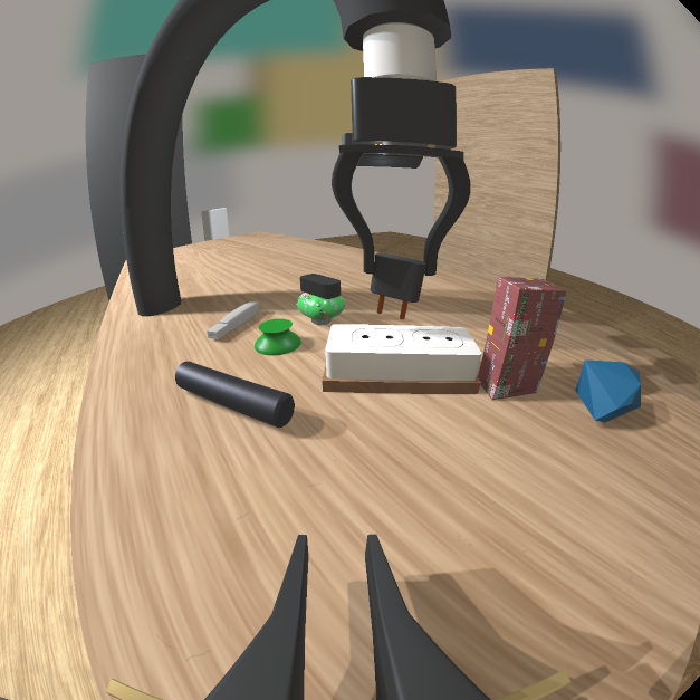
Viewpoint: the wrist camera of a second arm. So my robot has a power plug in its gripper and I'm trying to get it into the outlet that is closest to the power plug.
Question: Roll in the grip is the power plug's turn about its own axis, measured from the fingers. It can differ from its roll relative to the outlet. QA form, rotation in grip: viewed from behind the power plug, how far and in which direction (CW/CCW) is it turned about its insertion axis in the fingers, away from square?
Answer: 16° CW
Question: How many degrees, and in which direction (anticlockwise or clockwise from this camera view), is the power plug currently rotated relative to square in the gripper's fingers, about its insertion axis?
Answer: 16°, clockwise
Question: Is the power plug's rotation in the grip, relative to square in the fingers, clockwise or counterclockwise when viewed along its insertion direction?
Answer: Clockwise
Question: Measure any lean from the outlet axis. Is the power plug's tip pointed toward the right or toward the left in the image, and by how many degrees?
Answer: Toward the left, 7°
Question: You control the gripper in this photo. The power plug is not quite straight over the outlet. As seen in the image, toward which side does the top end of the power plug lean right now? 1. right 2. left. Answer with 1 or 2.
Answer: 1
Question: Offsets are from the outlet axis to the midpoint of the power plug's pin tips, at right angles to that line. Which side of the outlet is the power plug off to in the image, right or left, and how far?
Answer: Right, 9.6 mm
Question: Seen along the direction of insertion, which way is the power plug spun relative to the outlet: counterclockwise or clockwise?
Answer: It's spun clockwise.
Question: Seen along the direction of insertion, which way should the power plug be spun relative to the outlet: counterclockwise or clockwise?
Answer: It should be spun counterclockwise.
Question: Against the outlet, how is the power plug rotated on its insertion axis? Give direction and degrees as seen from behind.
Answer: Clockwise 16°
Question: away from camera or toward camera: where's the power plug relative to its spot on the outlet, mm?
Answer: away from camera, 13.1 mm
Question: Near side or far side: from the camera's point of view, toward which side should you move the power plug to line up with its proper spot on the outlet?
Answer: Near side
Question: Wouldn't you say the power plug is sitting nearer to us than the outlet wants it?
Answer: No
